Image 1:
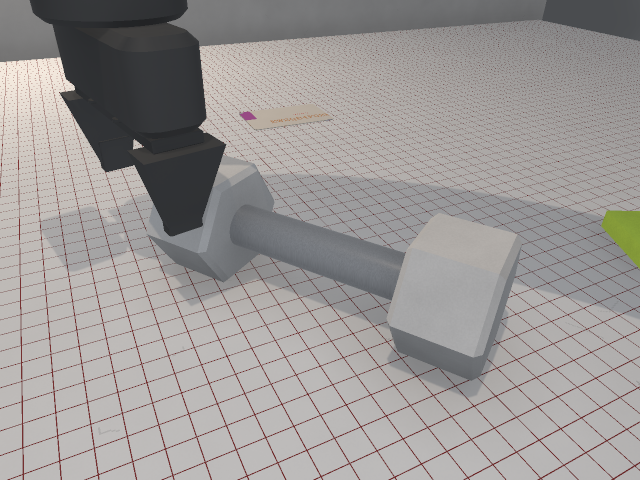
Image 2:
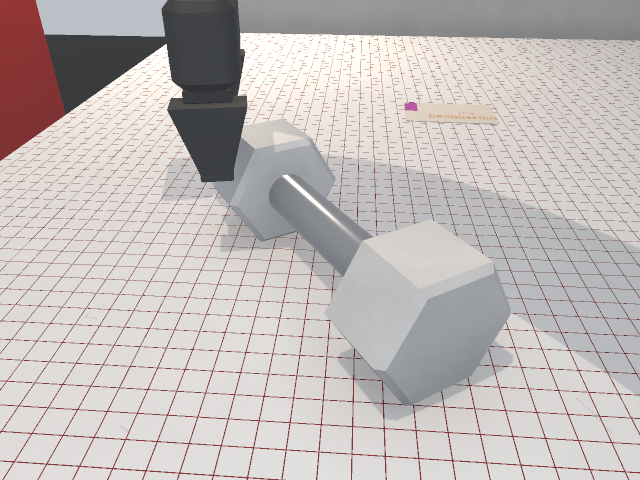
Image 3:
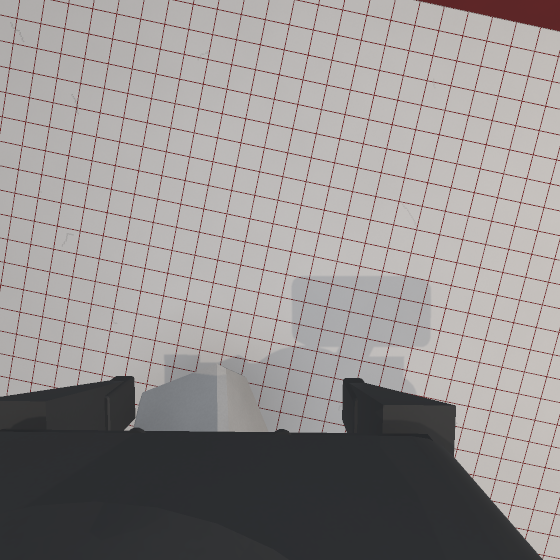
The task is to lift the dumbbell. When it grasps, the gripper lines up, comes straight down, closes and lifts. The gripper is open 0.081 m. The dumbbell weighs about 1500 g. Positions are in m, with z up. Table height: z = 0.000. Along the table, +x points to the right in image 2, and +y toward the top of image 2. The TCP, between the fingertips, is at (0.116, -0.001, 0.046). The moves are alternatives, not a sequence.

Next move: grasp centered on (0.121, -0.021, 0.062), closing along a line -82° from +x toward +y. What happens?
The fingers miss it, and close on air.

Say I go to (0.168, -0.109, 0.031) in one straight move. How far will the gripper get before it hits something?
About 0.040 m
